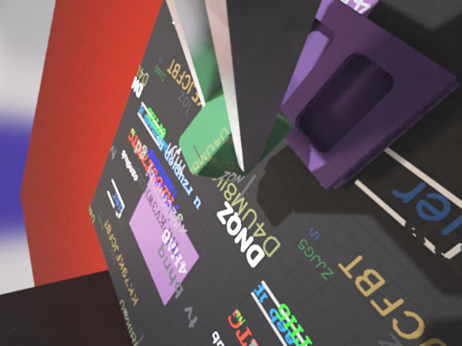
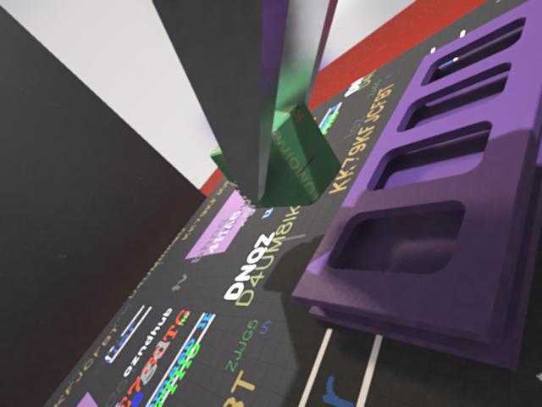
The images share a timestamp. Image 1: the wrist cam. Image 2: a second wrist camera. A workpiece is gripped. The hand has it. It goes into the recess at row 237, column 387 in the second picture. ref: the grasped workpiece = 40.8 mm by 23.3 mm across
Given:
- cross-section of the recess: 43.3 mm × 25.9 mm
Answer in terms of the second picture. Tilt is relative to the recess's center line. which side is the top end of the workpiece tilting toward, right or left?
right

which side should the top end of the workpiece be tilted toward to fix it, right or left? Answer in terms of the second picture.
left

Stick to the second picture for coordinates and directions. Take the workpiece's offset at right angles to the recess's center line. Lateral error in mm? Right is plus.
-13.5 mm

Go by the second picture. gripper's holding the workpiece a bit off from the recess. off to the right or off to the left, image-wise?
to the left

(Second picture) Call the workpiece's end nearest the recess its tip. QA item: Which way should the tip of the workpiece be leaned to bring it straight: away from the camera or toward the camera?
The tip should be leaned 2° toward the camera.

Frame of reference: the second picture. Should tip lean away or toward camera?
toward

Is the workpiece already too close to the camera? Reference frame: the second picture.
No

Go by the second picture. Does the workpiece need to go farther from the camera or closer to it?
Closer to the camera, by 34.9 mm.

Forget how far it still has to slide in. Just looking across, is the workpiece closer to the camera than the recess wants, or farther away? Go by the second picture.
farther away
